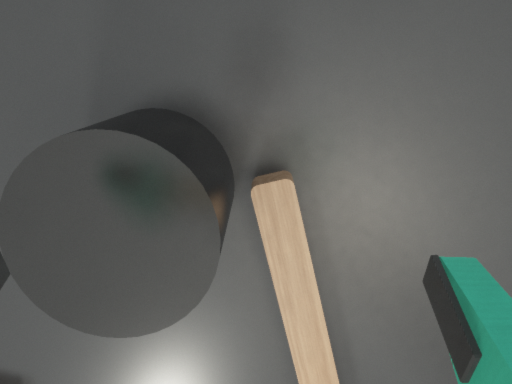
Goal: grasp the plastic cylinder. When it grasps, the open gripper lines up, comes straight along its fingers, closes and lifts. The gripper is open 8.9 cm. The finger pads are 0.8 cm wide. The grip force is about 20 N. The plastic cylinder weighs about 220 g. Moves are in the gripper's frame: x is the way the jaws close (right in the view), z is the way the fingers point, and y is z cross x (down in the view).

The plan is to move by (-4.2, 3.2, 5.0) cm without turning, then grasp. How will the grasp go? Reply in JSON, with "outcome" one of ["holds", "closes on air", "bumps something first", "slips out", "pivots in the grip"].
{"outcome": "holds"}
